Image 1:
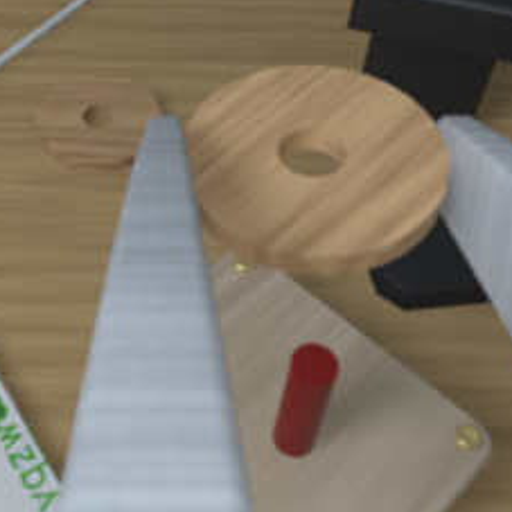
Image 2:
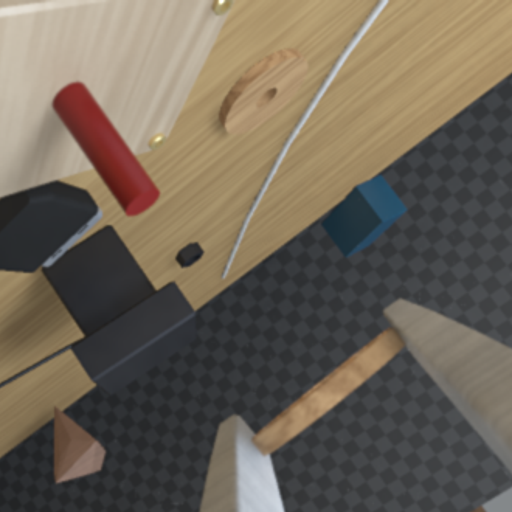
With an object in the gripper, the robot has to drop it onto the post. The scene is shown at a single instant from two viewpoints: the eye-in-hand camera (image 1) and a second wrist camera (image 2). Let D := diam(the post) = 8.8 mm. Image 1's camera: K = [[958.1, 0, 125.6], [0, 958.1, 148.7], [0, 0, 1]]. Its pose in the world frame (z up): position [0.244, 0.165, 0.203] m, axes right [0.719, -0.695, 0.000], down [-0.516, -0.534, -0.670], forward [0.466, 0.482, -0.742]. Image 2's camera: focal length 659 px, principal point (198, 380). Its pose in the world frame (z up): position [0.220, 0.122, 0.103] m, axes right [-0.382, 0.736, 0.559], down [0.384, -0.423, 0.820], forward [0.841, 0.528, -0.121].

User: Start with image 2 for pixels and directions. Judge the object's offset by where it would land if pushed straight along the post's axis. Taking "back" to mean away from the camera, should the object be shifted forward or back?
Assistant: back
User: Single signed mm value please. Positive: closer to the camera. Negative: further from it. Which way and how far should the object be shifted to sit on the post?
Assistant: -1.0
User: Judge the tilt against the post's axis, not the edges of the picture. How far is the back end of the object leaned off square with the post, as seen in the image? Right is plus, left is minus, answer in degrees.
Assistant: 4°
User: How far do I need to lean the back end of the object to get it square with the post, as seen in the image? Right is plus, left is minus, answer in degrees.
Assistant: -4°
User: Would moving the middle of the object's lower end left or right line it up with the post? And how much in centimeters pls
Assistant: left, 0.84 cm
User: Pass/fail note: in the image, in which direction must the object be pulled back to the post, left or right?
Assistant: Left
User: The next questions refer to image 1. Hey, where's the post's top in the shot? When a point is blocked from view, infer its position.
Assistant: (314, 364)
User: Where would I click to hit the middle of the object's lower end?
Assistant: (310, 173)
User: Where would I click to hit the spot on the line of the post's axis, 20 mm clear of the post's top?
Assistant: (332, 303)
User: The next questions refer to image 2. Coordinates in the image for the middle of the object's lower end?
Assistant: (319, 383)
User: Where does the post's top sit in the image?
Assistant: (143, 203)
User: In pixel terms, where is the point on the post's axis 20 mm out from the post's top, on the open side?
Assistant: (195, 277)
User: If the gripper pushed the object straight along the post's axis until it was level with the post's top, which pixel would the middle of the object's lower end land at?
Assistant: (173, 177)
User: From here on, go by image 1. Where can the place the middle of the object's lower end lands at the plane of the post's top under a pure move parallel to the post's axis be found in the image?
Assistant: (268, 364)
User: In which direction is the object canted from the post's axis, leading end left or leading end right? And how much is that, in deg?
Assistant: right, 5 deg
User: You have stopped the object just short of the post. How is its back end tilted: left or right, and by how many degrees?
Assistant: Left, 5°
